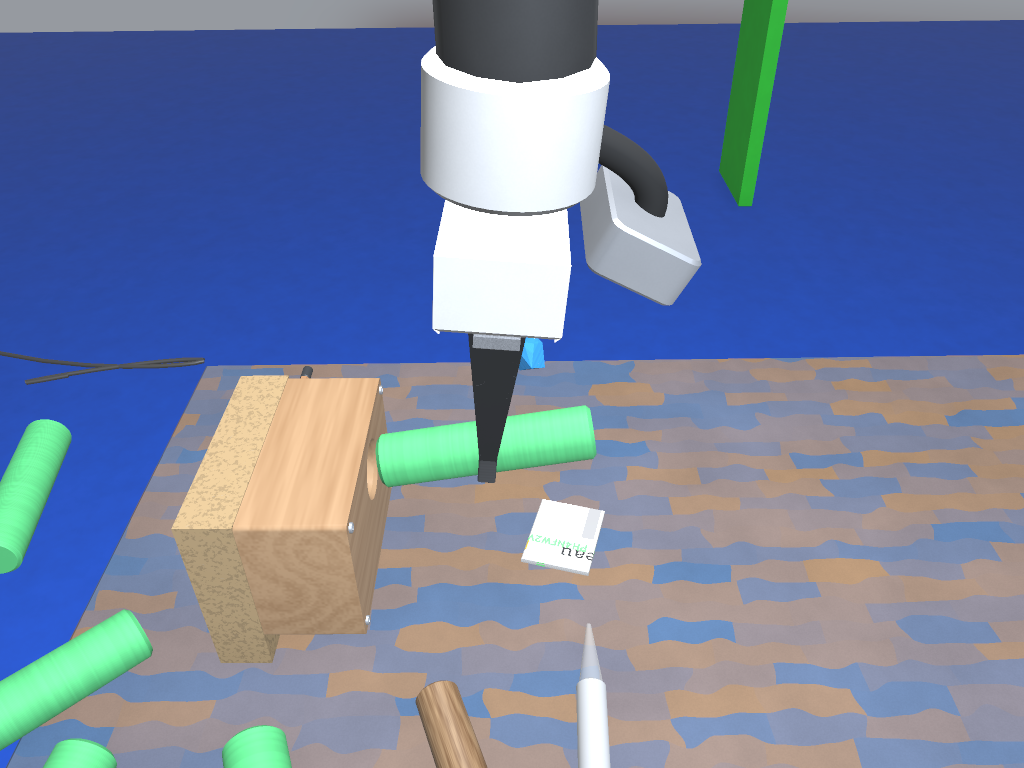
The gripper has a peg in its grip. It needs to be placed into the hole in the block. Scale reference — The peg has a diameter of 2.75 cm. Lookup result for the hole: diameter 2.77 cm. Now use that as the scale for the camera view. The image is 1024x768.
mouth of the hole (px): [372, 469]
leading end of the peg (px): [381, 461]
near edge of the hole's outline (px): [367, 469]
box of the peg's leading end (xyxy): [375, 438, 387, 483]
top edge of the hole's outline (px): [372, 442]
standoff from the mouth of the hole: 5 mm
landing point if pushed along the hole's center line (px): [372, 461]
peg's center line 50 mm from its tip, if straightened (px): [478, 460]
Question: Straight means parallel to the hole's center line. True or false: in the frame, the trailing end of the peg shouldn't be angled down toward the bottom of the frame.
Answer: False
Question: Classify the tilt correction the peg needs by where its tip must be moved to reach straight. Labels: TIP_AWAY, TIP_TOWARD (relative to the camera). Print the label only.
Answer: TIP_TOWARD
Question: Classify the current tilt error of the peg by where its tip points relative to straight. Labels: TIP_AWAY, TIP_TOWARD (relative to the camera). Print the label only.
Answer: TIP_AWAY
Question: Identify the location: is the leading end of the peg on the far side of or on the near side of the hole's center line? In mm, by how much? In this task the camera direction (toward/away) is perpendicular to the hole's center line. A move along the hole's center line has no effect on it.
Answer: Unclear from this view: probably between 7 mm to the near side and 5 mm to the far side. A closer look or another angle would help.
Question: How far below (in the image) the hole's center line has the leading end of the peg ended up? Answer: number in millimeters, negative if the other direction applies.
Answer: -4
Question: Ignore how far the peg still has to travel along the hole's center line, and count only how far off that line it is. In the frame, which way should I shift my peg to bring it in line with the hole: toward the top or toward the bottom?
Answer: bottom
